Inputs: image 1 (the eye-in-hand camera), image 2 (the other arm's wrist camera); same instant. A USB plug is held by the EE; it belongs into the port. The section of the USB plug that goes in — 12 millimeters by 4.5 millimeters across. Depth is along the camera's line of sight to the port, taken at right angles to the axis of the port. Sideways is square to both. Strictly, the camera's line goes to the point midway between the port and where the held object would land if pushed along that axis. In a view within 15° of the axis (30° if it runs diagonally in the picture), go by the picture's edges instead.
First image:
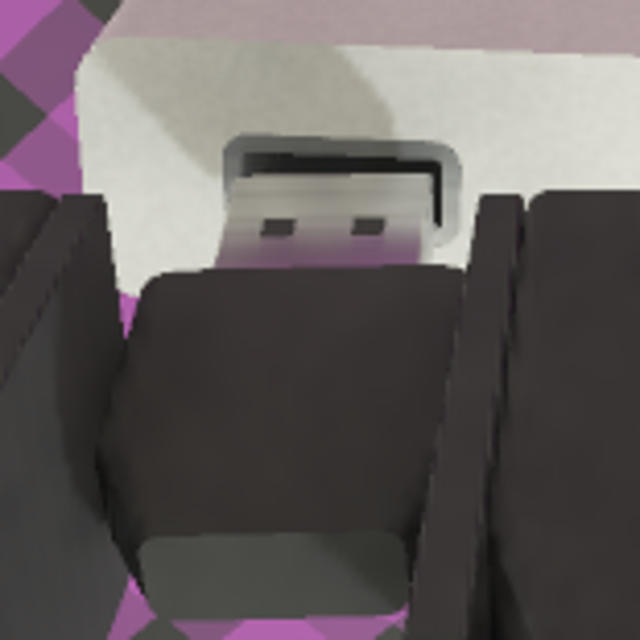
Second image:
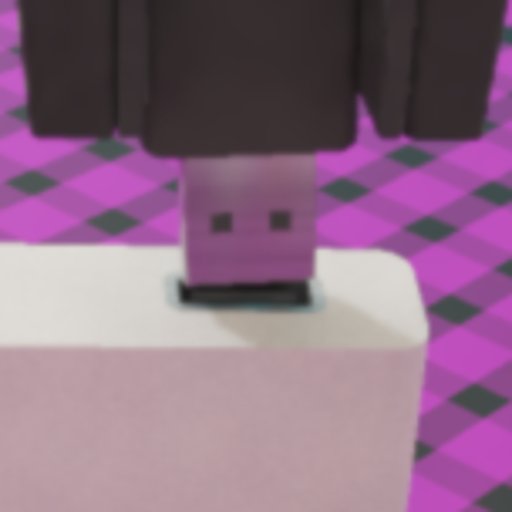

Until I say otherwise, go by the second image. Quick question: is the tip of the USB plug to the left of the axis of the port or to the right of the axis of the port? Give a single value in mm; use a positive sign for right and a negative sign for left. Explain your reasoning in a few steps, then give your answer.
Tip at (247, 275), port at (244, 291)
Gap along the axis ≈ 1.7 mm
Pushed straight in, it lands at (246, 292)
Its miss has a component of 2.0 px right
Scale that way ≈ 10.91 px/mm
Offset = 2.0 / 10.91 = 0.2 mm
Answer: 0.2
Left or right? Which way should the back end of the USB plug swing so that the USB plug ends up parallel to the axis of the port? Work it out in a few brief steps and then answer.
Tip at (247, 275)
20 mm back along its center line: (246, 49)
If it were straight, that would be at (260, 62)
The difference has a component of 15.3 px left
At about 11.73 px/mm, that's 15.3 / 11.73 = 1.3 mm
Its back end leans asin(1.3 / 20) = 4° that way, so its tip points right
Answer: Right
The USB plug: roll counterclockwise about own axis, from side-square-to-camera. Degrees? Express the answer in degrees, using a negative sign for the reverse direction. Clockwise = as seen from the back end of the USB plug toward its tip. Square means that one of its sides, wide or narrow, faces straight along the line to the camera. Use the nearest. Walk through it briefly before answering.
Across its tip, its midline runs from (182, 278) to (312, 272)
Square to the camera, that would run from (182, 275) to (313, 275)
So it's rolled about 7° counterclockwise
Answer: 7
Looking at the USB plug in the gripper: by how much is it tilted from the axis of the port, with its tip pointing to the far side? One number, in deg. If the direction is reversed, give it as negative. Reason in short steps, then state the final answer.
If it were straight, the USB plug would be seen about 61° from end-on
It's seen about 70° from end-on
Its back end leans 70 - 61 = 9° to the far side, so its tip points to the near side
Answer: -9
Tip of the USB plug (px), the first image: (335, 202)
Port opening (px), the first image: (342, 191)
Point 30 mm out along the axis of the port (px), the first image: (255, 453)
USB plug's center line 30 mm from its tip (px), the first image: (279, 551)
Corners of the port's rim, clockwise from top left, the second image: (175, 277), (309, 279), (314, 306), (178, 304)
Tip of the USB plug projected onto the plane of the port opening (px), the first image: (339, 191)
